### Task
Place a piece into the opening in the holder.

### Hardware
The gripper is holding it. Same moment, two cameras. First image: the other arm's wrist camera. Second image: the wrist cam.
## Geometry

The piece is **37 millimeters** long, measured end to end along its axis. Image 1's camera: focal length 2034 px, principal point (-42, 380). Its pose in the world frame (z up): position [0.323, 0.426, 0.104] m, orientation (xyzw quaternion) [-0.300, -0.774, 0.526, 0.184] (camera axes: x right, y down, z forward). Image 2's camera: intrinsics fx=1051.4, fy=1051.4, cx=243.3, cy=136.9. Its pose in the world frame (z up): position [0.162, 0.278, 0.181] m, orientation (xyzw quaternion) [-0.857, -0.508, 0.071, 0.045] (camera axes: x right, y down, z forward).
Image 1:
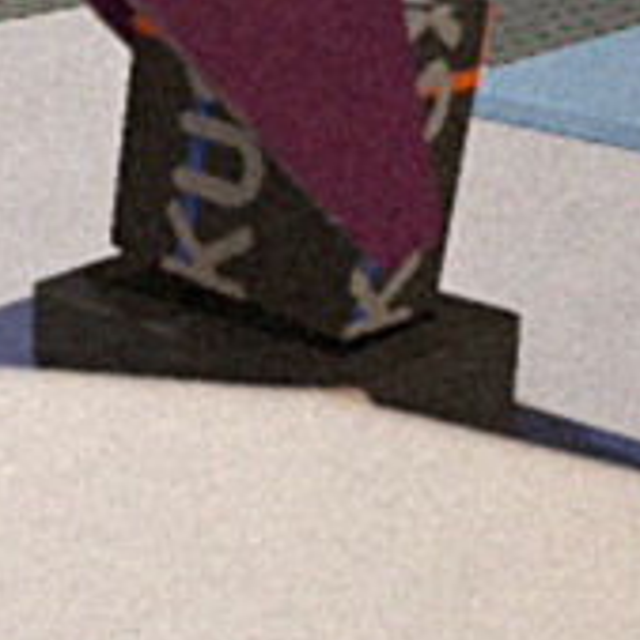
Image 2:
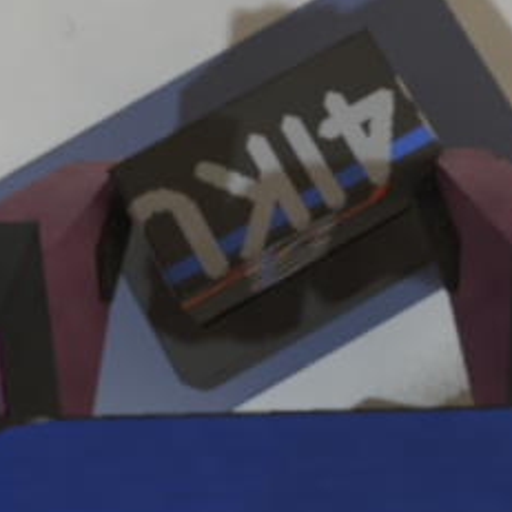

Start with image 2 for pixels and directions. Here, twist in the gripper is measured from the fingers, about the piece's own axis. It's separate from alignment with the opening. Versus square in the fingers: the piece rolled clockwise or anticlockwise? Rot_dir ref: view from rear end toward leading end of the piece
Anticlockwise

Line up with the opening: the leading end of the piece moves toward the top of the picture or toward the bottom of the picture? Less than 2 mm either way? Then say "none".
none

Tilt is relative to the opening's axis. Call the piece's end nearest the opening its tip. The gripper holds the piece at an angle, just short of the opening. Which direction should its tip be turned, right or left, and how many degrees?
Right, 2 degrees

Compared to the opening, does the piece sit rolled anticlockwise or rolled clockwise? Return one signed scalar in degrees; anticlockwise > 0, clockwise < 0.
0

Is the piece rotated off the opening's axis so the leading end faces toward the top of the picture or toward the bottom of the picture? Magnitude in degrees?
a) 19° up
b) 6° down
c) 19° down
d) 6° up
b

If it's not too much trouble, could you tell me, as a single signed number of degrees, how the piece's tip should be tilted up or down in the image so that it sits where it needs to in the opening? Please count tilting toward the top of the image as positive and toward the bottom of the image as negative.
+6°
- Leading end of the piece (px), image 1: (267, 280)
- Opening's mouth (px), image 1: (268, 298)
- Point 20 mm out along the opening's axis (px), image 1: (273, 135)
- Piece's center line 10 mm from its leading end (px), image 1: (279, 200)
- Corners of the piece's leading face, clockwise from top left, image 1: (116, 249), (203, 227), (426, 313), (340, 341)
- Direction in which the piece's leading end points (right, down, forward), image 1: [-0.08, 0.92, 0.39]
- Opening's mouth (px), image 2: (277, 215)
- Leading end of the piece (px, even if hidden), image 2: (275, 215)
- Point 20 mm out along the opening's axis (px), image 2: (270, 203)
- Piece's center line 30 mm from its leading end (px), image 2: (274, 171)
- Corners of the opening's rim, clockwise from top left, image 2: (144, 222), (350, 103), (413, 208), (203, 329)
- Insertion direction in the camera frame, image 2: [0.08, 0.15, 0.99]
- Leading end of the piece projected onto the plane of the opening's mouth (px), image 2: (276, 216)
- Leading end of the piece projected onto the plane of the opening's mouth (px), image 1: (266, 297)
